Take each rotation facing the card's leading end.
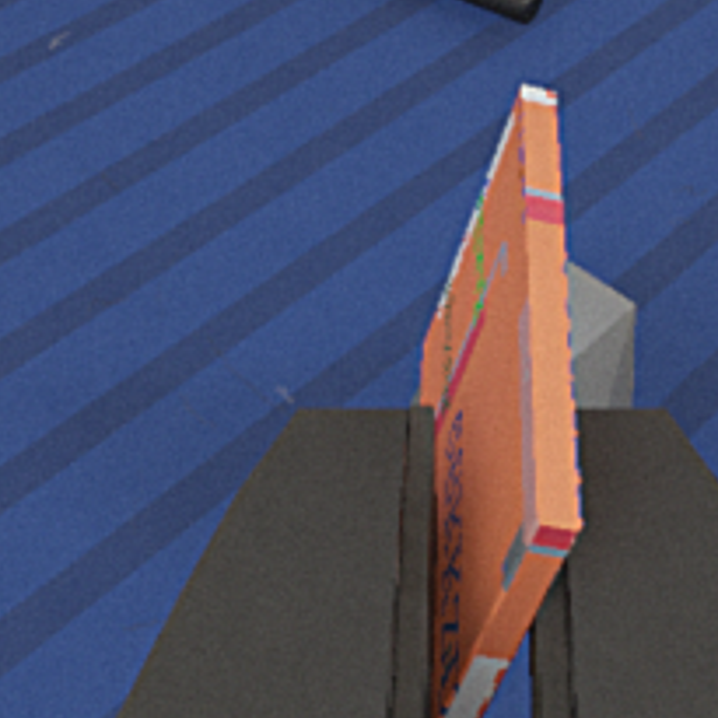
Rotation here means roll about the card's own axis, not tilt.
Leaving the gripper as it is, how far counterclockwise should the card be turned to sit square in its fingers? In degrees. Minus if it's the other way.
-16
